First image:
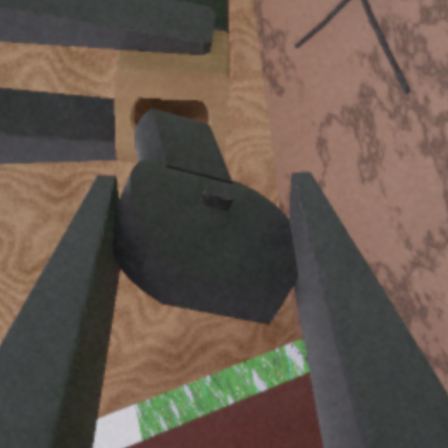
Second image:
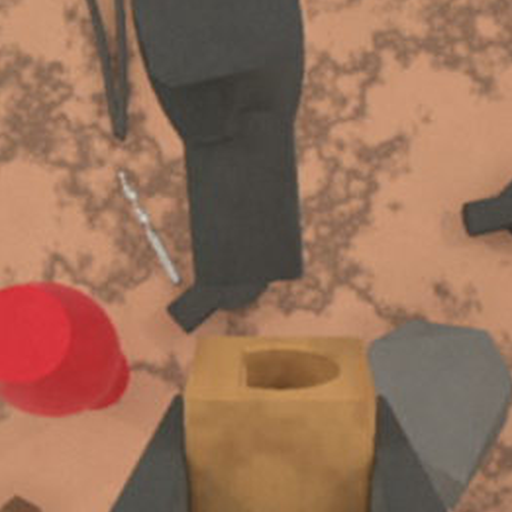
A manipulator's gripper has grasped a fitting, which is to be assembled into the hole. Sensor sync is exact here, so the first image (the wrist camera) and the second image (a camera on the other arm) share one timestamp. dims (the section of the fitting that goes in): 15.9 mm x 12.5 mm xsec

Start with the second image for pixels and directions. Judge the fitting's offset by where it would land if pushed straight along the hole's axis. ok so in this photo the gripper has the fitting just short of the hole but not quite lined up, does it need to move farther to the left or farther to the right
farther to the right
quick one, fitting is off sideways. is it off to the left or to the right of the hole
to the left
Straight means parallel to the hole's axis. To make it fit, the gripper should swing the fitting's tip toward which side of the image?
Left
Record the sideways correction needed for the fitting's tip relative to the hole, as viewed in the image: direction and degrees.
Left, 4°
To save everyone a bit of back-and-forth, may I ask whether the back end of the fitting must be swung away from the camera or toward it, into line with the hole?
Toward
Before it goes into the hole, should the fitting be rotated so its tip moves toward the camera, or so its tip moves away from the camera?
It should be rotated so its tip moves away from the camera.
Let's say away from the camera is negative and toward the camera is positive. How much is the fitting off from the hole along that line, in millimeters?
-0.9 mm
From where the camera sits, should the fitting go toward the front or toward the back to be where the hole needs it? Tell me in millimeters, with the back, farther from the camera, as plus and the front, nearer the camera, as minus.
-0.9 mm
